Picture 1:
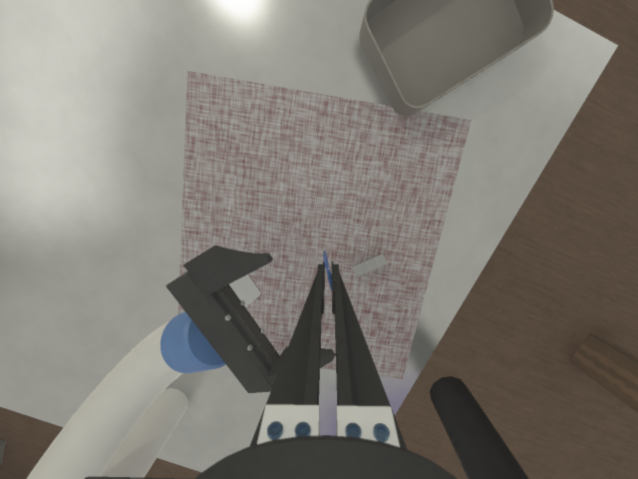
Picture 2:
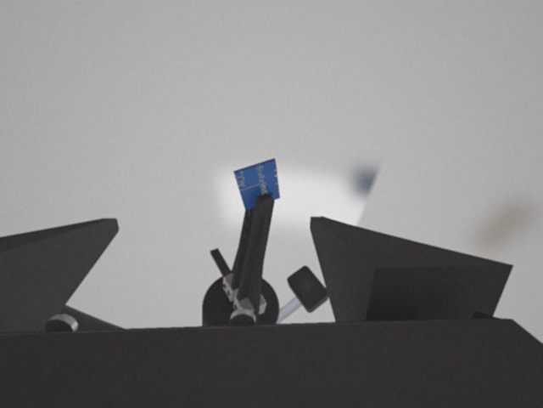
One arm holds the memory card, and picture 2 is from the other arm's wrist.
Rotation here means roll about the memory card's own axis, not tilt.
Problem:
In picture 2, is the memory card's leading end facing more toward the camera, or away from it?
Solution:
toward
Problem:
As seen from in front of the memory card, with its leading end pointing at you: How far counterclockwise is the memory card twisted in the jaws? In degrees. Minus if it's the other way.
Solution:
-13
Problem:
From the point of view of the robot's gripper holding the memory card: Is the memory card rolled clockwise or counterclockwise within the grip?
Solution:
counterclockwise
